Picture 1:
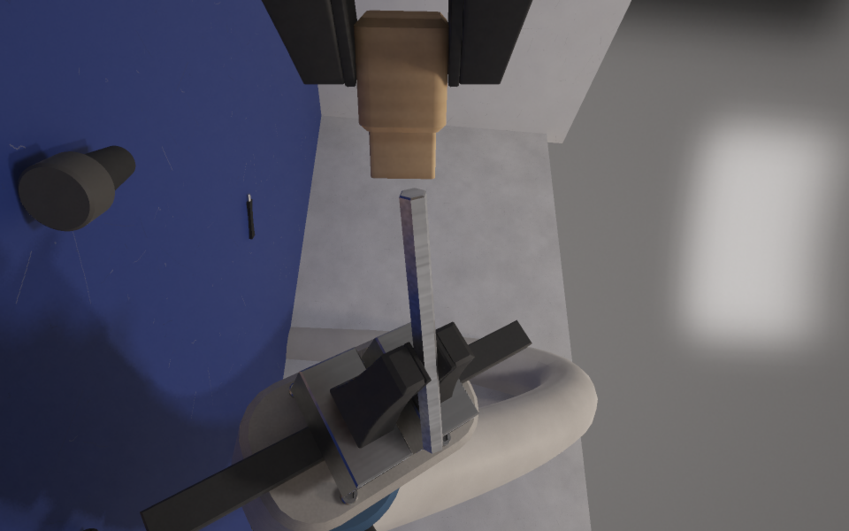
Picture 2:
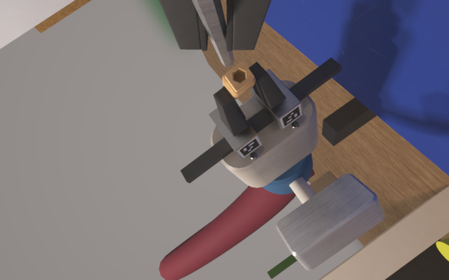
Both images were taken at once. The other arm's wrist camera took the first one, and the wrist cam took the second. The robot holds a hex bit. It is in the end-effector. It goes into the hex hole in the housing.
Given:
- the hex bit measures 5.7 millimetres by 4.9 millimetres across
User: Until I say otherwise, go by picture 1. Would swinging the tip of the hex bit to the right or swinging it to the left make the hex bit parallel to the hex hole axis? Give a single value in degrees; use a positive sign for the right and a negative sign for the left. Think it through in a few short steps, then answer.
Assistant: Tip at (412, 192)
50 mm back along its center line: (428, 385)
If it were straight, that would be at (412, 385)
The difference has a component of 15.9 px to the right
At about 4.15 px/mm, that's 15.9 / 4.15 = 3.8 mm
Its back end leans asin(3.8 / 50) = 4° that way, so its tip points to the left
Final answer: 4
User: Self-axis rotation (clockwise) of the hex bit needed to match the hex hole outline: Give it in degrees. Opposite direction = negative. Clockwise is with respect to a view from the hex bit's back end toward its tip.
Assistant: -23
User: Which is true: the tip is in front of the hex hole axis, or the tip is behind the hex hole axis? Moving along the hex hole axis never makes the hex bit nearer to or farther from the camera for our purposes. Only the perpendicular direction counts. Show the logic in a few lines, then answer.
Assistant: Tip at (412, 192), hex hole at (403, 168)
Gap along the axis ≈ 7.5 mm
Pushed straight in, it lands at (412, 154)
Its miss has a component of 13.6 px away from the viewer
Scale that way ≈ 1.94 px/mm
Offset = 13.6 / 1.94 = 7.0 mm
Final answer: behind
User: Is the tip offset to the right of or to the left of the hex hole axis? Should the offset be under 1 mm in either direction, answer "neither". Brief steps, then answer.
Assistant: Tip at (412, 192), hex hole at (403, 168)
Gap along the axis ≈ 7.5 mm
Pushed straight in, it lands at (412, 154)
Its miss has a component of 9.0 px to the right
Scale that way ≈ 5.62 px/mm
Offset = 9.0 / 5.62 = 1.6 mm
Final answer: right
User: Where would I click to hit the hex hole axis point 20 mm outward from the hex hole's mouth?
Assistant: (404, 267)
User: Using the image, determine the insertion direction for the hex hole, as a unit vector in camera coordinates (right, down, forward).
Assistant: [0.02, -0.85, -0.52]
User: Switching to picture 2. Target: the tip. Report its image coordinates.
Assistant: (227, 61)
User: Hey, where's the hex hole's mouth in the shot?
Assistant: (239, 75)
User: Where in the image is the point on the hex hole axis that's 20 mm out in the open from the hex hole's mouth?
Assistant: (241, 65)
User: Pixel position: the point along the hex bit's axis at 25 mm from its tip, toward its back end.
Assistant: (222, 46)
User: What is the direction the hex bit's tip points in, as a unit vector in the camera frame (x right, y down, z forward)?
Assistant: [0.07, -0.09, 0.99]
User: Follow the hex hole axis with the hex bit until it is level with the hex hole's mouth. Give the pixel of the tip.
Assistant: (228, 65)
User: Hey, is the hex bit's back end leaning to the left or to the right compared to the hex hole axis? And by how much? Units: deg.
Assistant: 4° left
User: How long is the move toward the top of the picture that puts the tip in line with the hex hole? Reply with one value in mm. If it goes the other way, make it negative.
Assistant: -4.8
